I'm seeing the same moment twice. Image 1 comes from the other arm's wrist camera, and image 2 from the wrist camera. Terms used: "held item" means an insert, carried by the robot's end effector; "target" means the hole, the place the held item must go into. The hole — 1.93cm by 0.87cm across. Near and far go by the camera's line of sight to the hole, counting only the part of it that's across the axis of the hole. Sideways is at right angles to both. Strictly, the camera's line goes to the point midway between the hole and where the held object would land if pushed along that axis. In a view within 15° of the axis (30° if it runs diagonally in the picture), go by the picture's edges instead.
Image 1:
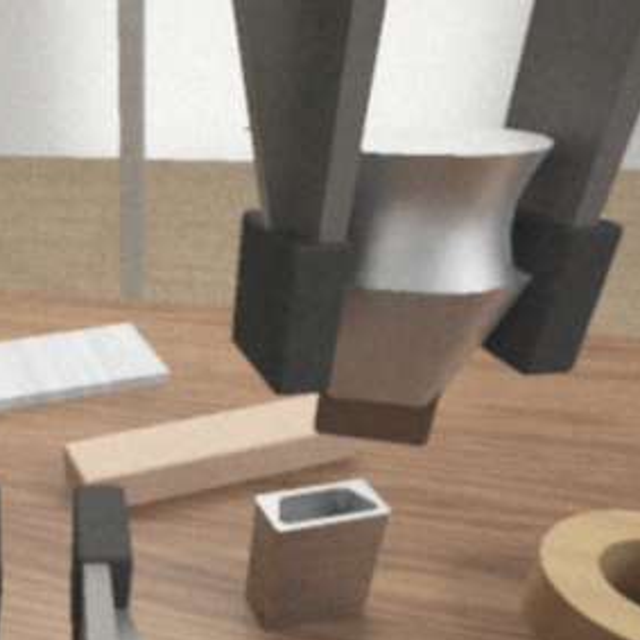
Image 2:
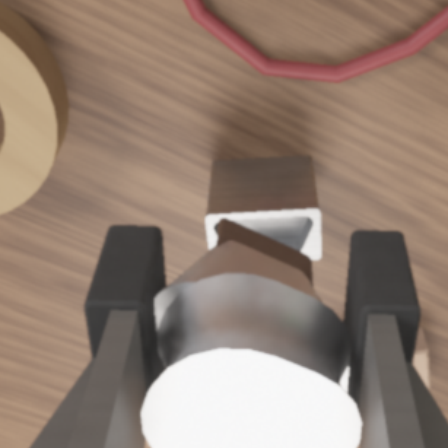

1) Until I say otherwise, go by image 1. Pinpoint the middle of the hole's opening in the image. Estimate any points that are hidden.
(321, 504)
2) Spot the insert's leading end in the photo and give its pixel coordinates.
(369, 431)
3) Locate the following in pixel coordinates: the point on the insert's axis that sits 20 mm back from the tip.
(395, 304)
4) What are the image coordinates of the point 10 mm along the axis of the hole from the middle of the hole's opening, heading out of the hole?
(330, 457)
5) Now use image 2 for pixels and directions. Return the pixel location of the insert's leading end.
(258, 250)
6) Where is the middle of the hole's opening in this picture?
(264, 238)
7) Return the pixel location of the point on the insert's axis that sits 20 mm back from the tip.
(256, 324)
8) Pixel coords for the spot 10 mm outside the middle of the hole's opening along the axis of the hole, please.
(265, 264)
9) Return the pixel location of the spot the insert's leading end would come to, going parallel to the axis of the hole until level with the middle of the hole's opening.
(258, 196)
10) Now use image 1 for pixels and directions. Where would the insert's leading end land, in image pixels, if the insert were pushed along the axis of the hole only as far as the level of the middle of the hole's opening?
(347, 531)
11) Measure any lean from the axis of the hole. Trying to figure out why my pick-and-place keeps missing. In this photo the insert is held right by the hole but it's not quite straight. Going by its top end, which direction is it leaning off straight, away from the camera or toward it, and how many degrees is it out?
Away from the camera, 3°
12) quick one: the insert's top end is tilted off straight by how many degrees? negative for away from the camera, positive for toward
-3°
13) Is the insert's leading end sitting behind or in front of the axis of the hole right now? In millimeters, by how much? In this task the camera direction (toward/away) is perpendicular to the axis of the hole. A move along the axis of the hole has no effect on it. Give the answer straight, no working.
In front, 7.3 mm
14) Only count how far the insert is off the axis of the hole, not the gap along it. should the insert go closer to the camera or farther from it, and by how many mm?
farther from the camera, 7.3 mm
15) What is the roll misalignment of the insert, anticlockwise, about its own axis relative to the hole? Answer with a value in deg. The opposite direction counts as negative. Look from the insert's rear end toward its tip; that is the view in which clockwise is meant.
-31
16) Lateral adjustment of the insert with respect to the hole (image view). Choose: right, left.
Left
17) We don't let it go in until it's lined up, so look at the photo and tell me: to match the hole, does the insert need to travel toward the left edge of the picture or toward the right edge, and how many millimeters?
Toward the left edge, 5.2 mm
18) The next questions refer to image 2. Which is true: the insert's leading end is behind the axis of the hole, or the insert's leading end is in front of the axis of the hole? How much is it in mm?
In front, 8.9 mm
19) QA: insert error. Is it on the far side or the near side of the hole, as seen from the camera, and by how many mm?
Near side, 8.9 mm
